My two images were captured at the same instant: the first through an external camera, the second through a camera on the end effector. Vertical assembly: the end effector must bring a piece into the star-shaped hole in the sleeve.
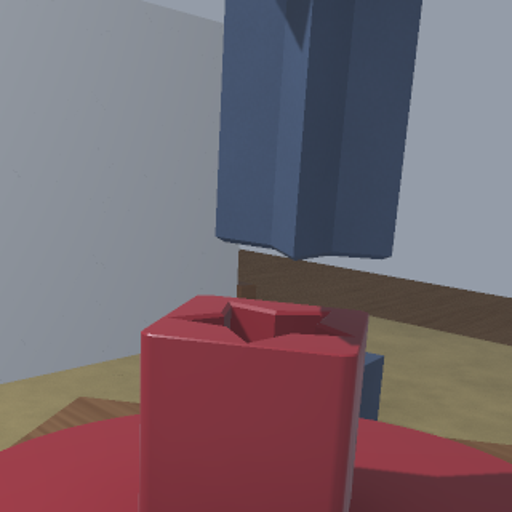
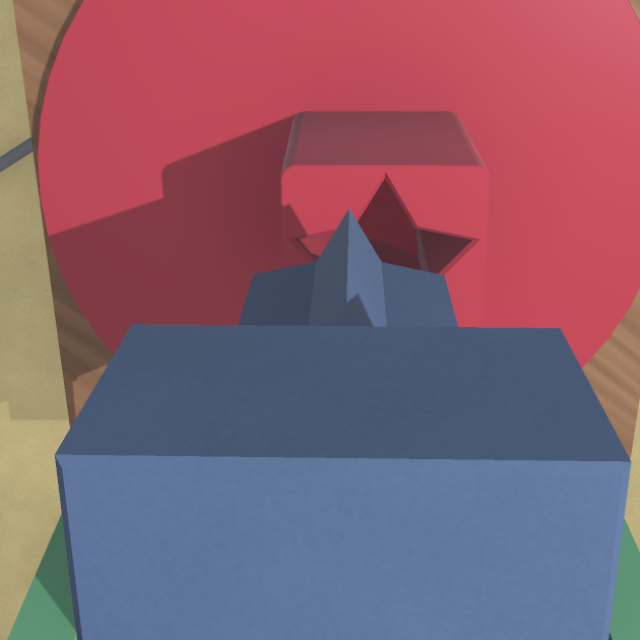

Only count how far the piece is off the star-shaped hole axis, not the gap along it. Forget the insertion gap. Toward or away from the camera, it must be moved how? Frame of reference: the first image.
Away from the camera

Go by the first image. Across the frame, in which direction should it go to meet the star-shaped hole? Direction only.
left

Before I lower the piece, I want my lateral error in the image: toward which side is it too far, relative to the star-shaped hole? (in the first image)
The right.

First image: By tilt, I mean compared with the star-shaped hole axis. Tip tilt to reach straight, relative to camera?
3° toward the camera.

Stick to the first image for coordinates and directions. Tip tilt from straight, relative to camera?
3° away from the camera.
